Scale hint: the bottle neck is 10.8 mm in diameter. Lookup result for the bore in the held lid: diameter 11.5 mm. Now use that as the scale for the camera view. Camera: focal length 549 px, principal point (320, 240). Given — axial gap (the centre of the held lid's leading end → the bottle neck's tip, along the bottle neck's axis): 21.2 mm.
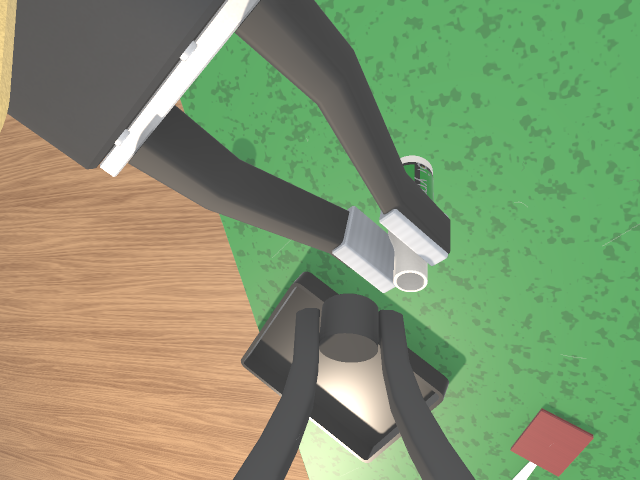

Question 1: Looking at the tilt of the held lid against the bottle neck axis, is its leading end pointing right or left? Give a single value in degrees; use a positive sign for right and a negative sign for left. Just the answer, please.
-2
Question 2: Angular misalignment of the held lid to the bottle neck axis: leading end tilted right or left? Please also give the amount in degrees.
Left, 2°
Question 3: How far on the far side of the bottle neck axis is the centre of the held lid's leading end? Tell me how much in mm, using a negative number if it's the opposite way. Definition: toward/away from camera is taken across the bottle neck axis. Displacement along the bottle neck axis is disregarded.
-11.9
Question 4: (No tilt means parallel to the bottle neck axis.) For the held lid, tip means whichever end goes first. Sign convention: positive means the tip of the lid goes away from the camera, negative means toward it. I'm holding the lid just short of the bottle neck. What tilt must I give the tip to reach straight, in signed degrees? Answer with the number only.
4
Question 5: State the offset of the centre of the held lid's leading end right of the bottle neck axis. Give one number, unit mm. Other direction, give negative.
-17.2
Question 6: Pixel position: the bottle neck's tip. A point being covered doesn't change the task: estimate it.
(410, 281)
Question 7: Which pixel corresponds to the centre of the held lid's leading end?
(350, 308)
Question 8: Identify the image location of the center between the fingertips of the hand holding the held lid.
(348, 314)
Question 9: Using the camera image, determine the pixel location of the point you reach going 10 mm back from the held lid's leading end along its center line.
(348, 340)
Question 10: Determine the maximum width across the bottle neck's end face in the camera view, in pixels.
34 px
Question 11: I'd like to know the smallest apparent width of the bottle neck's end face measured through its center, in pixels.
22 px
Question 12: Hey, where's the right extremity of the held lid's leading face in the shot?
(378, 309)
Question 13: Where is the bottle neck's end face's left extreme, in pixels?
(393, 280)
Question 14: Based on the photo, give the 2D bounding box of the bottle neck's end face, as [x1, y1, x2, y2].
[393, 270, 427, 292]
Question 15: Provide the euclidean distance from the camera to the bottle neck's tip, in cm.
17.6 cm
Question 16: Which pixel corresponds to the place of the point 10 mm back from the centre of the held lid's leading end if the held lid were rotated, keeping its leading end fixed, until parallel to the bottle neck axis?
(347, 339)
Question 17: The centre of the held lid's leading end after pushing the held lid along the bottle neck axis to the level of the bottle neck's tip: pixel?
(356, 253)
